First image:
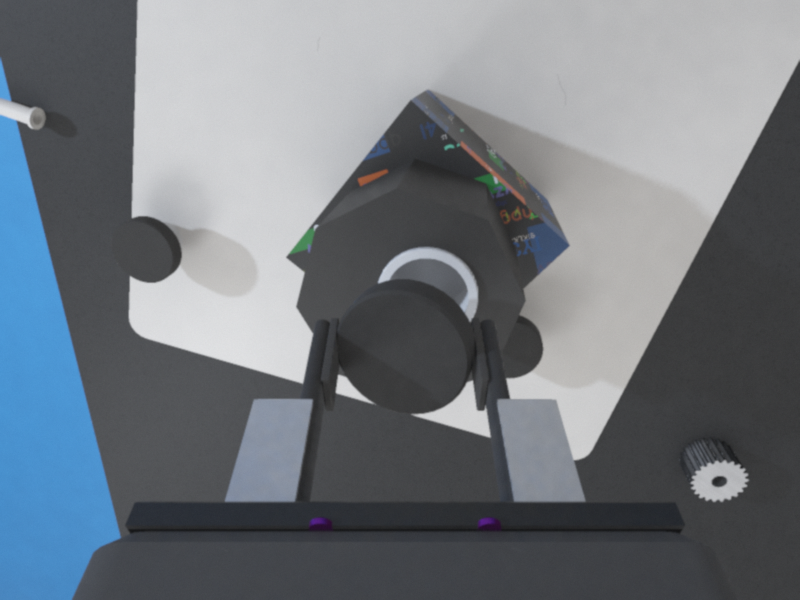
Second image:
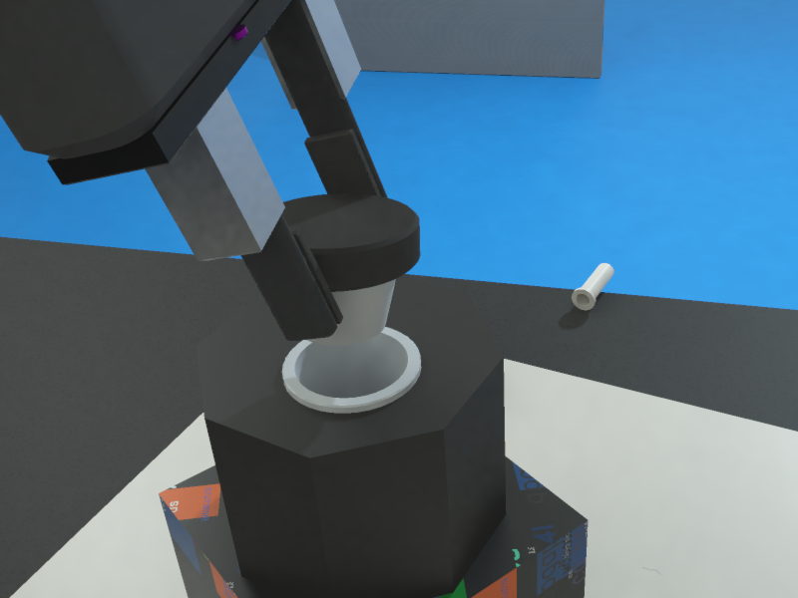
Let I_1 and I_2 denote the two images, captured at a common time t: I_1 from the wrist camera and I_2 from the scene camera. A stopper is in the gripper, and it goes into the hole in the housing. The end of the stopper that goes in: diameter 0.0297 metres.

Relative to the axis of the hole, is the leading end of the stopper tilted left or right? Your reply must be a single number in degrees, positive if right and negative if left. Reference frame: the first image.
9
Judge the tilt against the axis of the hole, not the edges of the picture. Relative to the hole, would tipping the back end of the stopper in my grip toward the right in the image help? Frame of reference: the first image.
Yes
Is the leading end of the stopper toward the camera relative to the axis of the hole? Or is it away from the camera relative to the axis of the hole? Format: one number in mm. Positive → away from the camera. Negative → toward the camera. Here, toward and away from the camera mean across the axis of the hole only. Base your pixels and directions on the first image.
1.6
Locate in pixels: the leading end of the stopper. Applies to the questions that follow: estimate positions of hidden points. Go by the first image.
(423, 316)
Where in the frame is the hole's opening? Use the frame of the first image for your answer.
(426, 297)
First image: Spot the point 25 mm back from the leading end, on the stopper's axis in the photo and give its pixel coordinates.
(403, 350)
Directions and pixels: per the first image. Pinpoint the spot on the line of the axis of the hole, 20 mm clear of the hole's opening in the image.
(421, 322)
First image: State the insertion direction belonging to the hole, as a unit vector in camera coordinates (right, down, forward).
[0.12, -0.42, 0.90]
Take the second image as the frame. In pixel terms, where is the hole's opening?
(351, 362)
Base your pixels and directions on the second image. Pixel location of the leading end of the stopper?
(340, 324)
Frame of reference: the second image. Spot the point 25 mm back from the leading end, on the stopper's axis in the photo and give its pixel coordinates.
(335, 233)
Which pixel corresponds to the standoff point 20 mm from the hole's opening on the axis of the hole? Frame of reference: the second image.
(343, 298)
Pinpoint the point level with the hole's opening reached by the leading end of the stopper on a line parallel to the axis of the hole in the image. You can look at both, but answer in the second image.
(345, 361)
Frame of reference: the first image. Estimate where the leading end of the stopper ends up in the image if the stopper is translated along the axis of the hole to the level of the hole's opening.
(426, 301)
